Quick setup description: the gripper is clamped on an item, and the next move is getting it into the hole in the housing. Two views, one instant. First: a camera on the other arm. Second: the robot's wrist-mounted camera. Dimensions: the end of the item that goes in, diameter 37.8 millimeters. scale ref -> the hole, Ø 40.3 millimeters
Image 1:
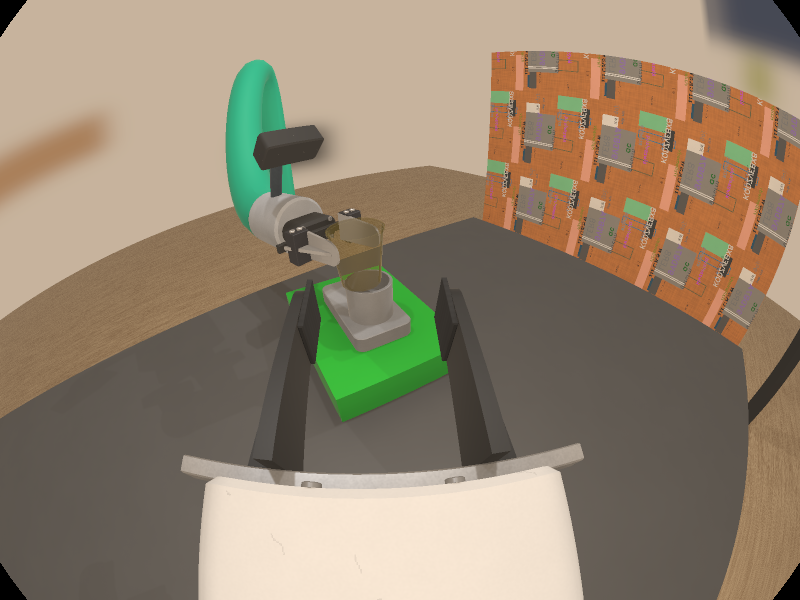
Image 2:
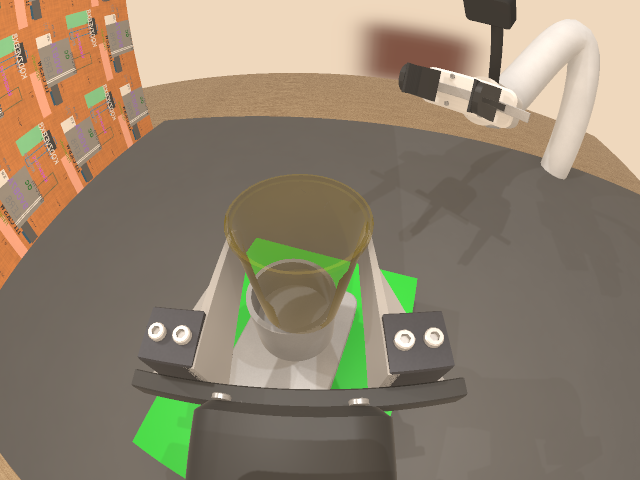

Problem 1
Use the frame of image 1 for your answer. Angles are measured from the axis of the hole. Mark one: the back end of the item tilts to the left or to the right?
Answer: left
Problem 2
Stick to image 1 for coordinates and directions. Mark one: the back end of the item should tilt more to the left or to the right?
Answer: right
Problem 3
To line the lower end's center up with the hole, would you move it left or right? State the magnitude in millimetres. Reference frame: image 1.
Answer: Right, 7 mm
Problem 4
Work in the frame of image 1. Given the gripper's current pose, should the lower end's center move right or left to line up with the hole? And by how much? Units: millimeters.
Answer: Right, 7 mm
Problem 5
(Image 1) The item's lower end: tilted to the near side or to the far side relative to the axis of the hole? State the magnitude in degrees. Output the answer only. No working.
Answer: Far side, 1.3°
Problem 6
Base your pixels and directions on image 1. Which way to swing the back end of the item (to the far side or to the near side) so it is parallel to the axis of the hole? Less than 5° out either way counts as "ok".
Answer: ok
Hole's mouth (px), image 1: (368, 280)
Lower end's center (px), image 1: (361, 280)
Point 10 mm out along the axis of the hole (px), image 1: (367, 271)
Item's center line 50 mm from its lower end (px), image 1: (355, 231)
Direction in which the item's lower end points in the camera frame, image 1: [0.04, 0.81, 0.59]
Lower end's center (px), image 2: (300, 299)
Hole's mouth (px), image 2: (290, 292)
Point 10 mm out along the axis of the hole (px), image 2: (289, 281)
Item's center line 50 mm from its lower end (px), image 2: (298, 222)
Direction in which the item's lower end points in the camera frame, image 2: [-0.04, 0.70, 0.71]
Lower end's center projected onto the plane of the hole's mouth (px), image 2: (300, 300)
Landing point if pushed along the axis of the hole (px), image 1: (361, 281)
